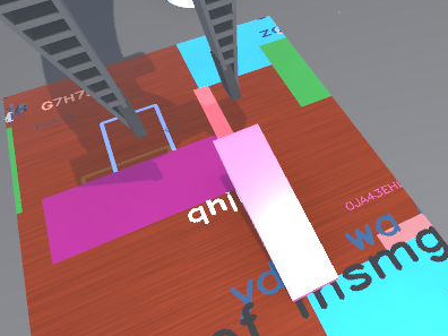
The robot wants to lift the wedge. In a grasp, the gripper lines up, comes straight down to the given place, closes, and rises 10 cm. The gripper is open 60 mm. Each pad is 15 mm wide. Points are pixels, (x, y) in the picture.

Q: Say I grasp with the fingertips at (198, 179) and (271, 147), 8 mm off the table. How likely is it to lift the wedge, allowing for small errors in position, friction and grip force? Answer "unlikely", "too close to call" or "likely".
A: too close to call
